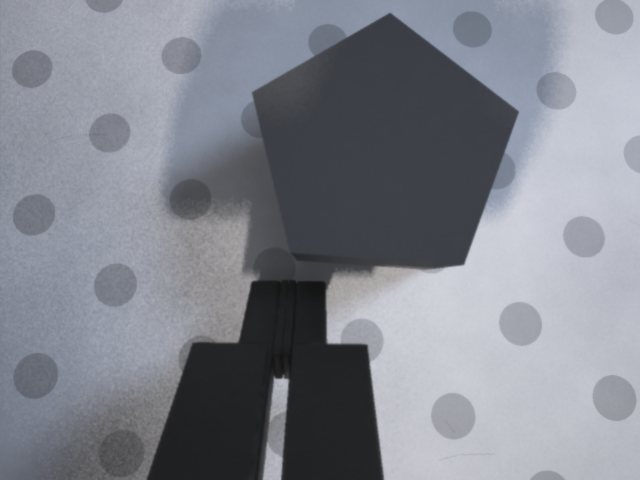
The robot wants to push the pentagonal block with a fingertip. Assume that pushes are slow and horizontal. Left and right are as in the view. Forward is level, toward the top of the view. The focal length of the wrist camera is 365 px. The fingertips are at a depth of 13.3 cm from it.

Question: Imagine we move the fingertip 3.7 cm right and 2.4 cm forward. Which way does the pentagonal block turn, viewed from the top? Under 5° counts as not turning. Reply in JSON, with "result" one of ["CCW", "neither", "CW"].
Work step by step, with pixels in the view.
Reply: The push goes from (289, 291) to (388, 225).
In the view, it goes mostly right.
The center of mass is at (373, 163). Projected to the push's height, it's at (368, 174).
The push's line passes below the center of mass.
Pushing right, below the center of mass, turns it counterclockwise.
Answer: {"result": "CCW"}
